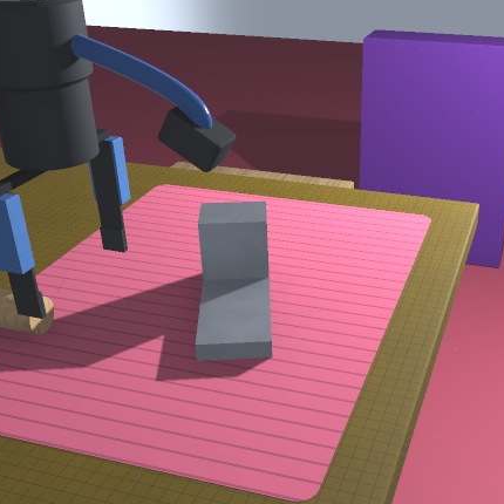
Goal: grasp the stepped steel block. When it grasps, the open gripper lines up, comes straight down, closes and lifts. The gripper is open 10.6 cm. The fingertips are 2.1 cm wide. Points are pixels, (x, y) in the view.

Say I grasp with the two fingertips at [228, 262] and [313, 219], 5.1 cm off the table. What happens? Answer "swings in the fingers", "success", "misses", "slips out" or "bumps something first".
slips out
